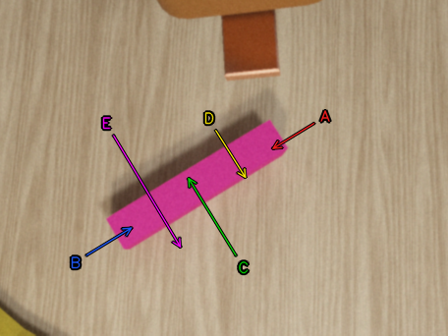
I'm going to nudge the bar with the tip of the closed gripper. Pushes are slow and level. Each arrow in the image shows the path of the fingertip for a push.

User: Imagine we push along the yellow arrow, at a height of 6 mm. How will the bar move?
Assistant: It slides, and turns clockwise by about 25° (seen from above).
